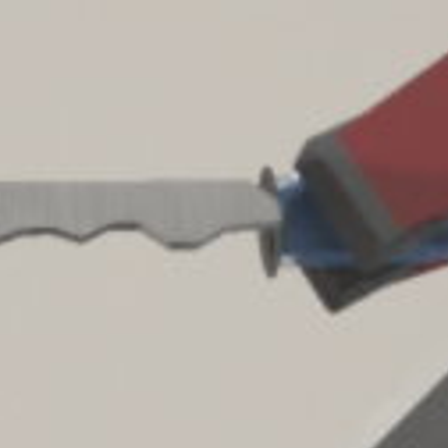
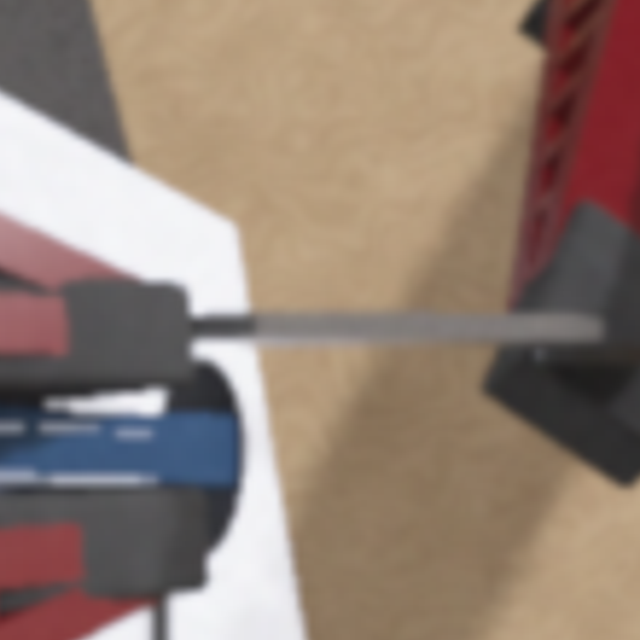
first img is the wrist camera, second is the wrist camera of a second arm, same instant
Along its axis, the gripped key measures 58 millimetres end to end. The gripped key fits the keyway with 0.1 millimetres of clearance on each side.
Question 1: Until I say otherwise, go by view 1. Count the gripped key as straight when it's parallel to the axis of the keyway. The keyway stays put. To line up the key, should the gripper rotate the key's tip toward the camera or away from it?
Rotate the tip 2° toward the camera.

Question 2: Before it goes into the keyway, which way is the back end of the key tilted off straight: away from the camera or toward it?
The back end is tilted 2° toward the camera.

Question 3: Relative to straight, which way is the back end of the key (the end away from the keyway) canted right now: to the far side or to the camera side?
Camera side

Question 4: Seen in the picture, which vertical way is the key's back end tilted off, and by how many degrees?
Up, 2°

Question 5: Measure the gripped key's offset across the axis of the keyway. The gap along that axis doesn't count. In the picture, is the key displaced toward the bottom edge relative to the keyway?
No

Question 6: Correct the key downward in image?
Yes

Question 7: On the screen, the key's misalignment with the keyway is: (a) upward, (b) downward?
(a) upward

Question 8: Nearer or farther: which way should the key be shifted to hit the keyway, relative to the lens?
Farther

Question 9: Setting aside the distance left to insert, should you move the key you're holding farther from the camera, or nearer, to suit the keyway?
Farther
